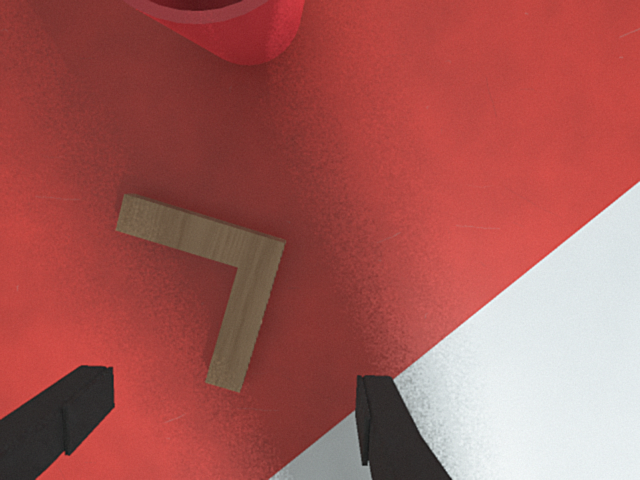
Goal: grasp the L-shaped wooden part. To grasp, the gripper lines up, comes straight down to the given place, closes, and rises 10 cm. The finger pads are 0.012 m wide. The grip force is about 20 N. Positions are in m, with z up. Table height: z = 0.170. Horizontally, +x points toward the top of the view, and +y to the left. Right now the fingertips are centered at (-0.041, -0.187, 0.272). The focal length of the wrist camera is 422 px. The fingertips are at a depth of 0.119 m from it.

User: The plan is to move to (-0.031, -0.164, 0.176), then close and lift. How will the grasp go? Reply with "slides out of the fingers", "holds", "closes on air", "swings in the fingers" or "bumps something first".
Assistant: holds
